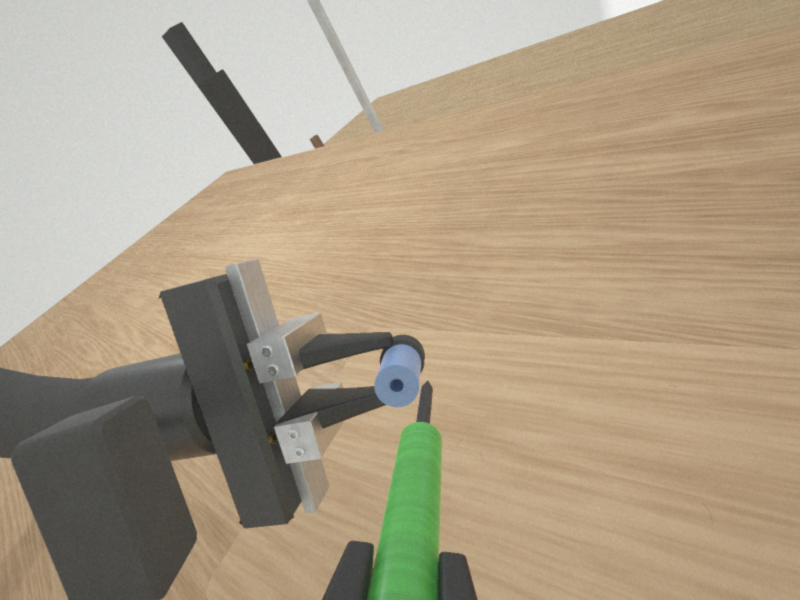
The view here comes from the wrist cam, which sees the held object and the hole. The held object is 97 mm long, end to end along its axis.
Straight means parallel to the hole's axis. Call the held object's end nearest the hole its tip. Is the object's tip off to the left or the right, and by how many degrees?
The right, 2°

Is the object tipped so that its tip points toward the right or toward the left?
Its tip points toward the right.

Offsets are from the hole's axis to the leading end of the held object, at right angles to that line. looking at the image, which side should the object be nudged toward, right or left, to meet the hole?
left

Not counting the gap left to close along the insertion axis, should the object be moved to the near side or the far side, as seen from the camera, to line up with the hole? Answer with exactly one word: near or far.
far

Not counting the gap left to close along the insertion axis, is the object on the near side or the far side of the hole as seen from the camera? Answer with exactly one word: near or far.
near

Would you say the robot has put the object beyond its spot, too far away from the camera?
No

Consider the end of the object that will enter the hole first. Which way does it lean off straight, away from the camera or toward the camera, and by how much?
Toward the camera, 4°

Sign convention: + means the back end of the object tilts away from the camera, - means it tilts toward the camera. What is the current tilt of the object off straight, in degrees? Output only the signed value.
+4

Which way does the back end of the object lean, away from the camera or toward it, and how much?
Away from the camera, 4 degrees.
